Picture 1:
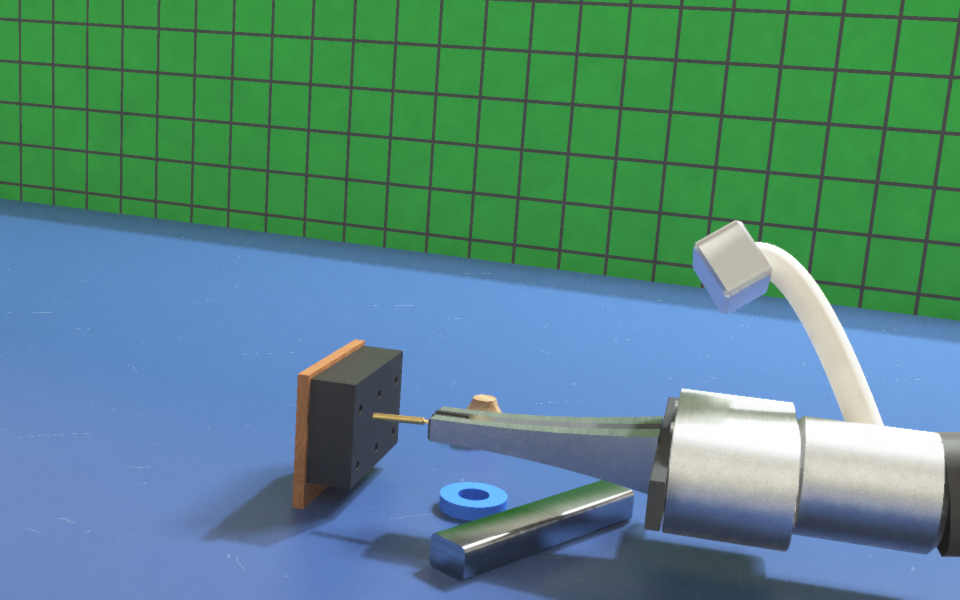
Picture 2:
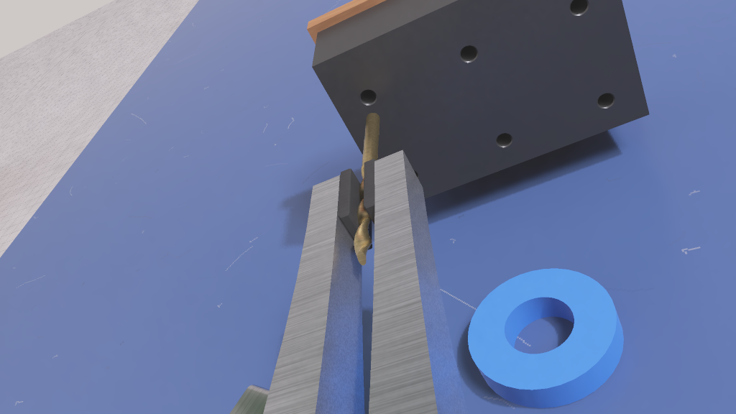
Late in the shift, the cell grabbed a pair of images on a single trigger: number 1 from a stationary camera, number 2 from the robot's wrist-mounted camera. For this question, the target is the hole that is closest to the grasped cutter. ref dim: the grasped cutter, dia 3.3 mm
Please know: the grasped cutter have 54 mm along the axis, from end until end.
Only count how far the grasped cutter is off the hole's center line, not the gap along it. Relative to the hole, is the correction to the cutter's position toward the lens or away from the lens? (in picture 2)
Toward the lens
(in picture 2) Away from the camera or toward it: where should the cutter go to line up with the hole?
Toward it
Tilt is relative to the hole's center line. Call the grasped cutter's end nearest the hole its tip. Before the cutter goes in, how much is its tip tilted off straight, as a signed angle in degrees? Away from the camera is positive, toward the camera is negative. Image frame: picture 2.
+2°
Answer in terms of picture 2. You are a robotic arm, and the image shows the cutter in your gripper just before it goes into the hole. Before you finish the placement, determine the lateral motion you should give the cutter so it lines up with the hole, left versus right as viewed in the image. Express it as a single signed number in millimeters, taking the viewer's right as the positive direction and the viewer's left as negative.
-1 mm
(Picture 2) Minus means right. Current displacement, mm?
-1 mm
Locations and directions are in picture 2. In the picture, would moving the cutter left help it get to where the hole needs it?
Yes
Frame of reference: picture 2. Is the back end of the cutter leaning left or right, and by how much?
Left, 2°
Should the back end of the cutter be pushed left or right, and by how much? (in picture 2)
Right, 2°
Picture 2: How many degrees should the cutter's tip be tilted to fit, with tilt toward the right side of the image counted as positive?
-2°
